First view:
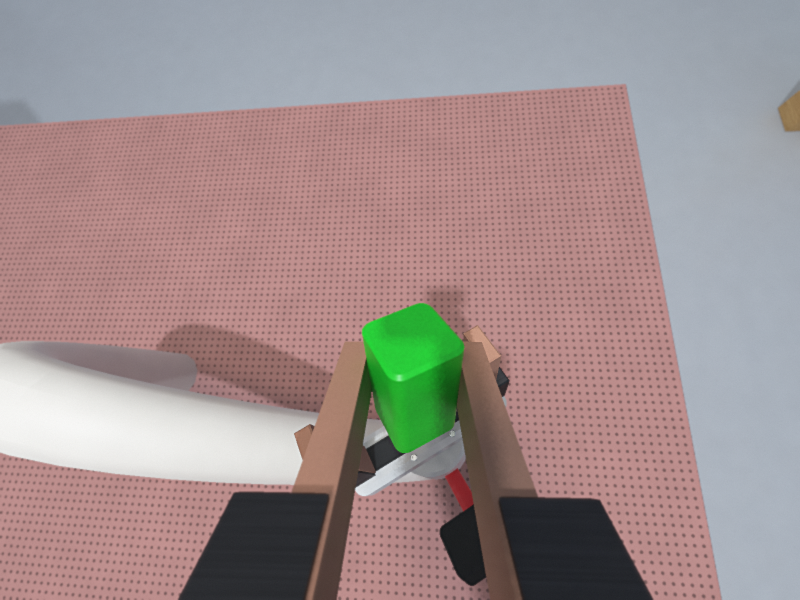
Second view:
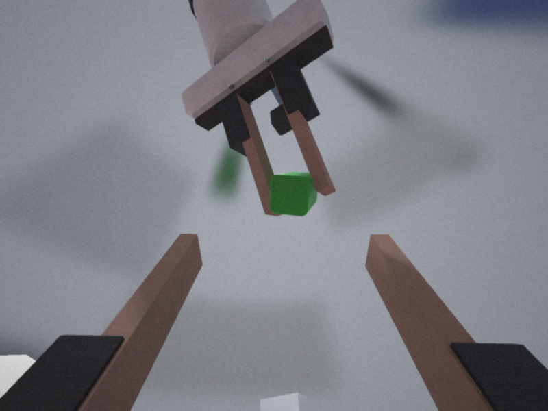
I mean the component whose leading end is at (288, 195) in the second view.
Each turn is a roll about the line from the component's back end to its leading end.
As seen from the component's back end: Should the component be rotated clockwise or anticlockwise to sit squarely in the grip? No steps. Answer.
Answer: clockwise
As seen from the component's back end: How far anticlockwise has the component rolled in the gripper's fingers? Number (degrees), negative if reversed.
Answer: 29
